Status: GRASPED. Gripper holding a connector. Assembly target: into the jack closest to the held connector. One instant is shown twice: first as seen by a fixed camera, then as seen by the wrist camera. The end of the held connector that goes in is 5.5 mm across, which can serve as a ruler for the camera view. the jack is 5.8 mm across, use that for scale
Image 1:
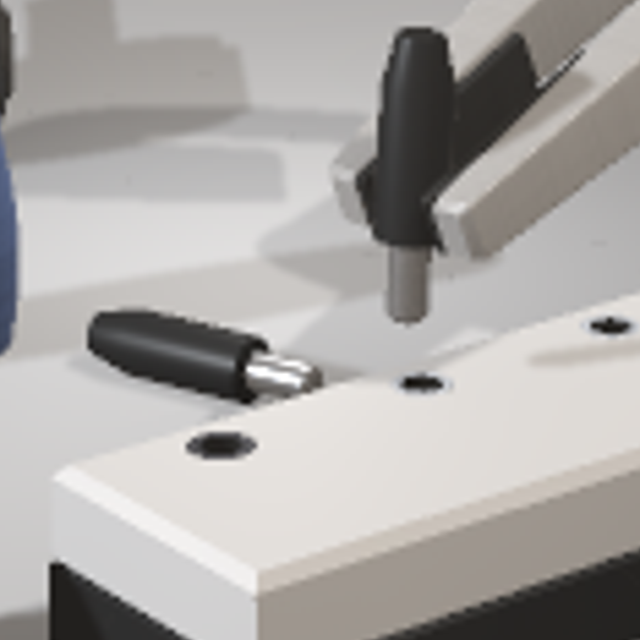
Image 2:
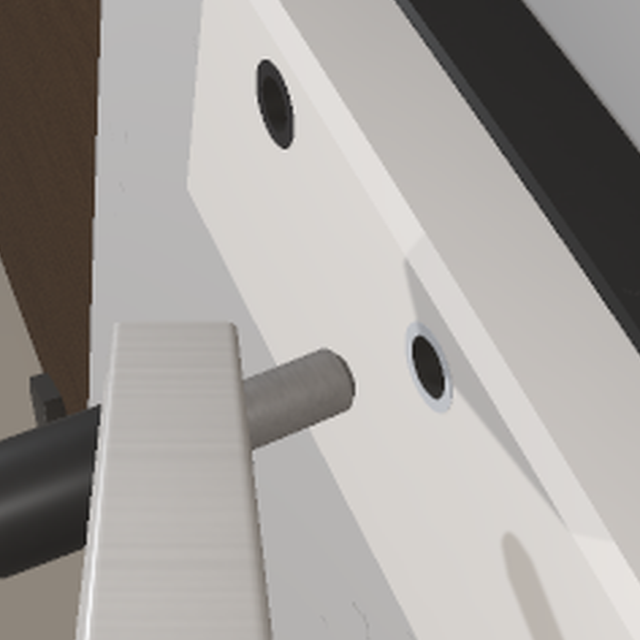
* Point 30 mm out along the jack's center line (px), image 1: [419, 164]
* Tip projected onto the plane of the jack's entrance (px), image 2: [431, 346]
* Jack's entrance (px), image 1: [422, 384]
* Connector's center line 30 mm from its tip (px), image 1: [418, 95]
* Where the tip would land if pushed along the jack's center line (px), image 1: [407, 379]
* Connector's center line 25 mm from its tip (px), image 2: [57, 489]
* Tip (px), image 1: [406, 319]
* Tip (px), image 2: [343, 376]
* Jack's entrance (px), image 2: [428, 367]
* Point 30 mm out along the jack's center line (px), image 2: [89, 475]

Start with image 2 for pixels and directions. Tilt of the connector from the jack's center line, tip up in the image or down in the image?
Up

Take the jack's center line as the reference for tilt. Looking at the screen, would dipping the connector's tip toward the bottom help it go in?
Yes

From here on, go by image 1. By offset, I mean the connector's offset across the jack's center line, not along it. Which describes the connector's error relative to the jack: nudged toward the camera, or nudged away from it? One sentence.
It's nudged away from the camera.

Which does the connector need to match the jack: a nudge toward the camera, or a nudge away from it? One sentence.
It needs a nudge toward the camera.
